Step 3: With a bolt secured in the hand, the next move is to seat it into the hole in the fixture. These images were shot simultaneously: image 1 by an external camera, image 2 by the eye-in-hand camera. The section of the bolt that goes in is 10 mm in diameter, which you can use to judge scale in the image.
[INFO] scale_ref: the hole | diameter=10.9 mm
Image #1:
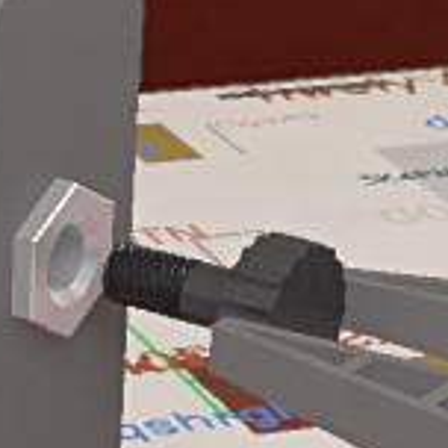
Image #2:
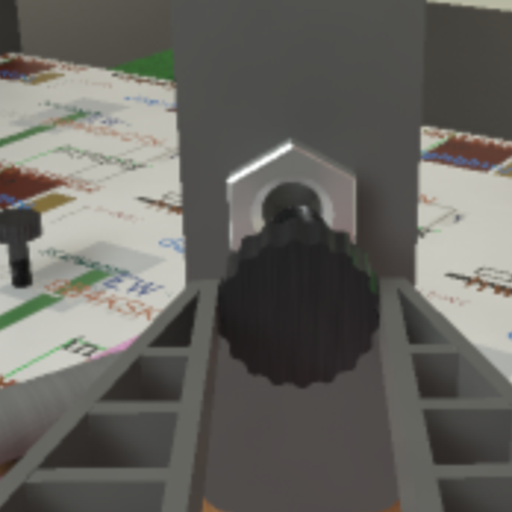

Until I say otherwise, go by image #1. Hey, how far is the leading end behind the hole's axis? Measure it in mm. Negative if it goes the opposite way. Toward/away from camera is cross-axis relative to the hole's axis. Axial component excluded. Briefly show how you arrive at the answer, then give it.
Image #1: leading end at [117, 271], hole at [73, 261]
Image #2: leading end at [298, 231], hole at [292, 214]
Let g be the gap along the axis, d the offset away from image #1's camera, and s the offset downward in image #1
s ≈ -0.3 mm
In image #1 it looks 6.9 mm out along the axis: 0.86 g + 0.51 d = 6.9
In image #2 it looks 1.0 mm across the axis (right is positive): 0.92 d - 0.4 s = 1.0
Solving: g = 7.5 mm, d = 1.0 mm
Final answer: 1.0
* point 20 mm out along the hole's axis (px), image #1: [183, 291]
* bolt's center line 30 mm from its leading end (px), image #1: [285, 316]
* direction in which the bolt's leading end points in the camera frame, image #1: [-0.85, -0.20, 0.48]
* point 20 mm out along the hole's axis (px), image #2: [292, 259]
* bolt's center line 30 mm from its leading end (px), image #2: [298, 305]
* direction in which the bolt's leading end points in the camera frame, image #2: [0.01, -0.45, 0.89]
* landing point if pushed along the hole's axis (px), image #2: [297, 215]
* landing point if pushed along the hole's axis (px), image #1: [77, 259]
